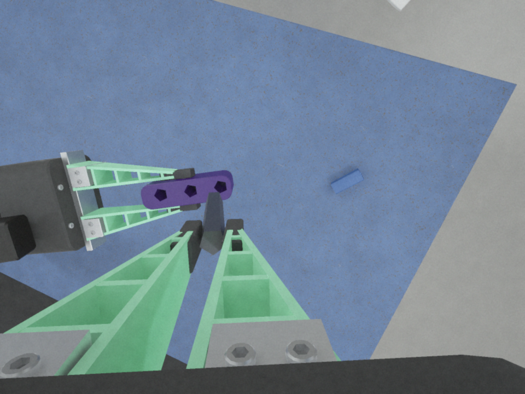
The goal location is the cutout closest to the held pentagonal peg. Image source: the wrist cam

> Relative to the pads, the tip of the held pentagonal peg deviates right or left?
Left
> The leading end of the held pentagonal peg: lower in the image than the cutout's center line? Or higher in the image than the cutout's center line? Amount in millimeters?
4.0 mm higher
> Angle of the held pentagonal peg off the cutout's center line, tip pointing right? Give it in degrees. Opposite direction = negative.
-6
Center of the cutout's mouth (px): (220, 186)
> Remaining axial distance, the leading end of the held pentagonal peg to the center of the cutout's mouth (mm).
Can't tell exactly from nearly end-on: probably 57 to 84 mm. A look from the side would settle it.
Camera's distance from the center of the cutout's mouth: 25.8 cm
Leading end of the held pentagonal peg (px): (214, 199)
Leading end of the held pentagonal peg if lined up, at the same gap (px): (212, 205)
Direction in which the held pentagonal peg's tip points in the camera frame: [-0.14, -0.21, 0.97]
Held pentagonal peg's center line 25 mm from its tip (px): (213, 208)
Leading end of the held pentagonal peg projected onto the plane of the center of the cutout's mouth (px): (222, 182)
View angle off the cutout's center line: 12°
